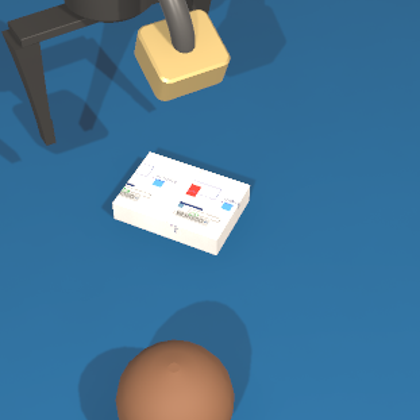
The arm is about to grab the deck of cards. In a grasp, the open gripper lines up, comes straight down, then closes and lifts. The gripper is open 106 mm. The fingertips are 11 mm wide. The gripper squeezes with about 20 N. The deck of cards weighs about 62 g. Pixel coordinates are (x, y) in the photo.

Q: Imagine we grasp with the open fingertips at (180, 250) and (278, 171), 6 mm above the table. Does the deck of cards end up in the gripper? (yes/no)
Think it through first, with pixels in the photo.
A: Way in: clear.
The fingers overlap it by 11 mm from their tips.
They meet a corner or a slope.
That's too steep for friction to hold.
Answer: no
